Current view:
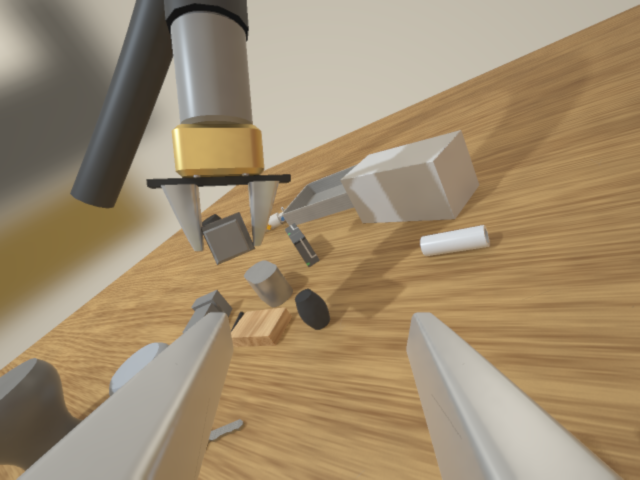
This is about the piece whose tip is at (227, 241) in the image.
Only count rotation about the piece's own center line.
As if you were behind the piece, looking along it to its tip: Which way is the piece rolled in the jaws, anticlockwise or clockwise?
Clockwise
